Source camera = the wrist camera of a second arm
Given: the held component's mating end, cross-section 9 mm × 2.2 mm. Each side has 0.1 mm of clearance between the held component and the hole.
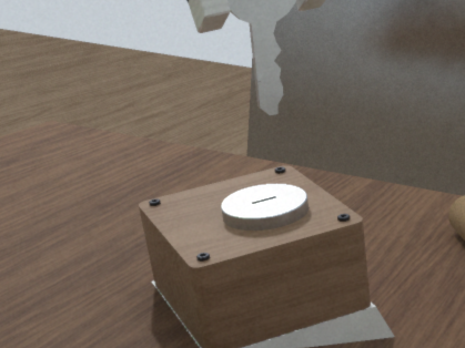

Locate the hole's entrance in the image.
(264, 200)

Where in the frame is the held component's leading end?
(272, 114)

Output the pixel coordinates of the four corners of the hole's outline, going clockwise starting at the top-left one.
(250, 202), (275, 195), (277, 197), (252, 204)

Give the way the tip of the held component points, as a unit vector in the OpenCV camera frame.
[0.07, 0.88, 0.47]

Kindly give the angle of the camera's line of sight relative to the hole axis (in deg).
68.4 degrees

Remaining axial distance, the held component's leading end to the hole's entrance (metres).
0.0294 m

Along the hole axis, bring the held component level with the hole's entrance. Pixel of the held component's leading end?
(284, 199)

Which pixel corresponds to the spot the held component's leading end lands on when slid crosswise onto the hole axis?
(251, 115)

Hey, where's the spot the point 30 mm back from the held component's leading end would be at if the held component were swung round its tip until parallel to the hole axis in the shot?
(260, 19)

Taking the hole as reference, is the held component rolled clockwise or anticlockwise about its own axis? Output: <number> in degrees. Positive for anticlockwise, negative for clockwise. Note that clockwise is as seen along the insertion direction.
0.0

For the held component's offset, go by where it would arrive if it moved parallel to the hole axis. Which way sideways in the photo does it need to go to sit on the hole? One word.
left

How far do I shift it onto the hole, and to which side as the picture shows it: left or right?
6.8 mm to the left

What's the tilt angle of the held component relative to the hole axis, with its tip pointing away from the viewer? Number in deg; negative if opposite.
-0.8

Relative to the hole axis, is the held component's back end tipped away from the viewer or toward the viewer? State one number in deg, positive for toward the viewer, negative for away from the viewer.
-0.8

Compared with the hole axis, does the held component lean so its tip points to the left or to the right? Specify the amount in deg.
left, 2.0 degrees

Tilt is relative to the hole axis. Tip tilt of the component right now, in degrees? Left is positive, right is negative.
+2.0°
